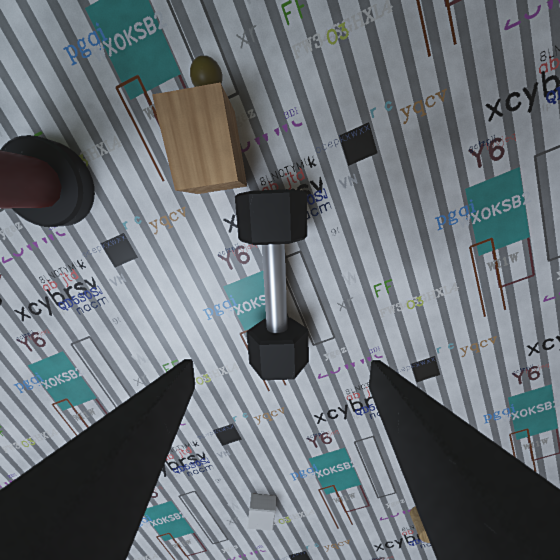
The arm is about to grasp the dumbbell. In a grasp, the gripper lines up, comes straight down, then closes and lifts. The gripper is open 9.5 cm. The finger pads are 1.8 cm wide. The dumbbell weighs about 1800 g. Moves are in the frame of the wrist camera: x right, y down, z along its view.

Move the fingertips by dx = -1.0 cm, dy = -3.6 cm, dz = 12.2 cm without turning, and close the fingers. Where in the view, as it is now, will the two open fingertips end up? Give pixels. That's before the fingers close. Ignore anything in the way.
[225, 293] and [317, 294]

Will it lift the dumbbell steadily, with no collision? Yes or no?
No
